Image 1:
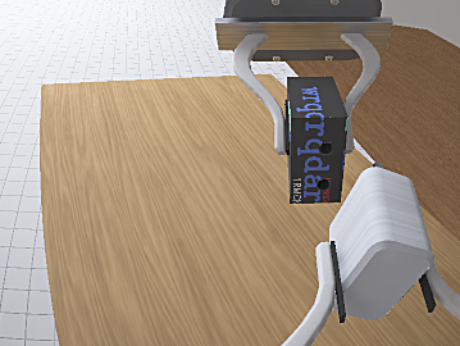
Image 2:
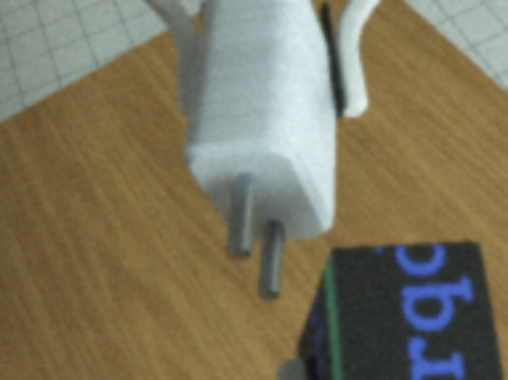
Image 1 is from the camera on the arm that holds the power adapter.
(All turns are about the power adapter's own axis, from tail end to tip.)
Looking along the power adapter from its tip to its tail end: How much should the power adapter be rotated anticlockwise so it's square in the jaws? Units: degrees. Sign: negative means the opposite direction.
-21
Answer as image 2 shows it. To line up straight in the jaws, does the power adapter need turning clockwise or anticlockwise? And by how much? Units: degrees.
Clockwise, 21°
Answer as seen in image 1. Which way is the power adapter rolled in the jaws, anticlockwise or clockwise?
Clockwise
